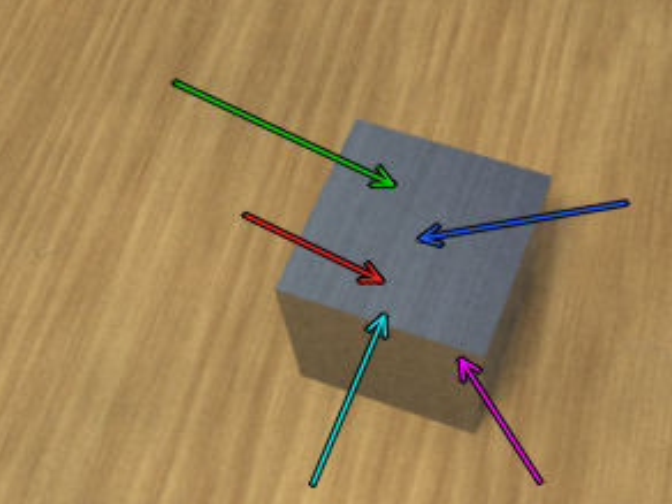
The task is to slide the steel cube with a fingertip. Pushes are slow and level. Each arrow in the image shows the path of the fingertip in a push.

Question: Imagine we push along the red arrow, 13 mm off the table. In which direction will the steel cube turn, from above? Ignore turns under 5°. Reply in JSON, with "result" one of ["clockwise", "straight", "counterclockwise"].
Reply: {"result": "straight"}
